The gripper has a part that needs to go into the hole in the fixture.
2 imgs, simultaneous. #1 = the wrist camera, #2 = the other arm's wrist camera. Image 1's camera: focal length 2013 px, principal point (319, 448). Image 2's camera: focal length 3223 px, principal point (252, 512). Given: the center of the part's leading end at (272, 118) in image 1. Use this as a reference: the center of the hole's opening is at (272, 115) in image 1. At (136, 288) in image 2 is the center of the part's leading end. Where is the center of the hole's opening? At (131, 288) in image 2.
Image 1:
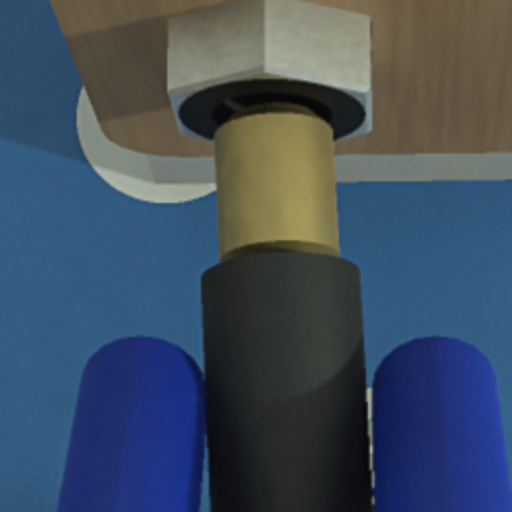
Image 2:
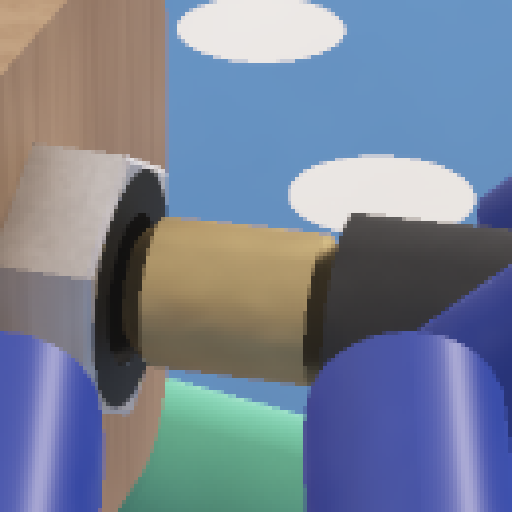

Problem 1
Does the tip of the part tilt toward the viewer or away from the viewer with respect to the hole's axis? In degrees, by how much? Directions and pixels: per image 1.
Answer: 0°
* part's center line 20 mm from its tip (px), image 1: (283, 346)
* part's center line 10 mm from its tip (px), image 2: (283, 306)
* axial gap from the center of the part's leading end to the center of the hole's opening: 0.3 mm
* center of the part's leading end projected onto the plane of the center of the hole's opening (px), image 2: (131, 288)
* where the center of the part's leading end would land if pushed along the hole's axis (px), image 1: (272, 114)
